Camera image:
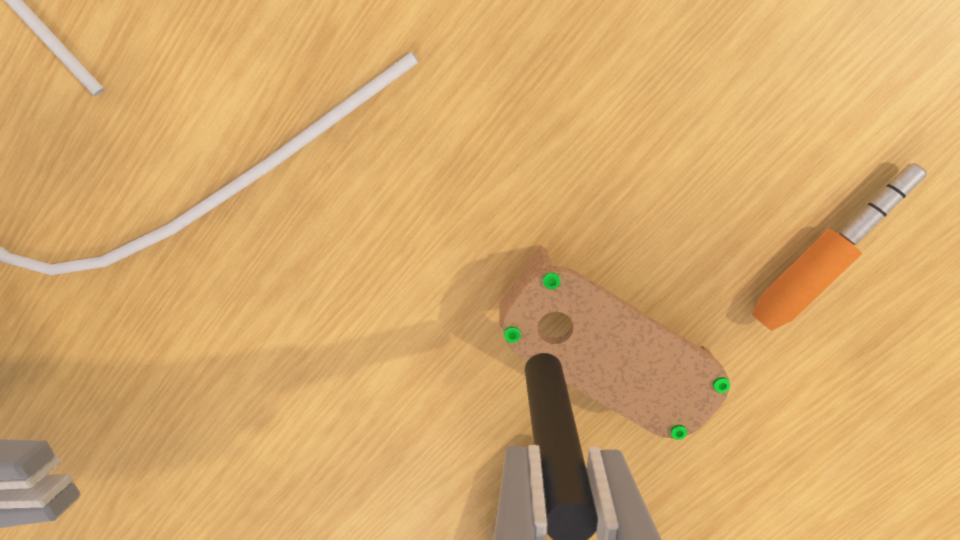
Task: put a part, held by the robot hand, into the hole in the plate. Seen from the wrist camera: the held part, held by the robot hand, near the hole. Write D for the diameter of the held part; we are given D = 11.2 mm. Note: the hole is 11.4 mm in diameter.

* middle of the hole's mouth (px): x=555, y=328
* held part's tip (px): x=543, y=369
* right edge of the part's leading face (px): x=561, y=366
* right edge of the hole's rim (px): x=573, y=325
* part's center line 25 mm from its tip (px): x=552, y=420
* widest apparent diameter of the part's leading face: 38 px
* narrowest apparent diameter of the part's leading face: 32 px
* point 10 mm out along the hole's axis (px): x=558, y=342
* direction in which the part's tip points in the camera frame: [0.00, -0.38, 0.93]
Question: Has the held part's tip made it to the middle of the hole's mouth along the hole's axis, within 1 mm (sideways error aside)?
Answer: no
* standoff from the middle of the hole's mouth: 15.1 mm
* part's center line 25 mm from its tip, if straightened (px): x=549, y=418
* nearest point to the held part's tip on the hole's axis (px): x=559, y=350
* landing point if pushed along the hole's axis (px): x=540, y=345
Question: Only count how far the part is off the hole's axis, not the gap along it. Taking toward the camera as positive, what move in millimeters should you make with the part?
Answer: 5.2 mm
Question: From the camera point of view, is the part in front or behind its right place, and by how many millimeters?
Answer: Behind, 5.2 mm
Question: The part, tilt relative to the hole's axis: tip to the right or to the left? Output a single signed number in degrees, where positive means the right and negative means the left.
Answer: -1.3
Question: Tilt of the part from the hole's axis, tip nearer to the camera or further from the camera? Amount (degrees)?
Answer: 2.0° nearer
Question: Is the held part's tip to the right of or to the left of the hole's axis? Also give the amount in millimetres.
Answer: 5.7 mm left
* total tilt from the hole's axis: 2.4°
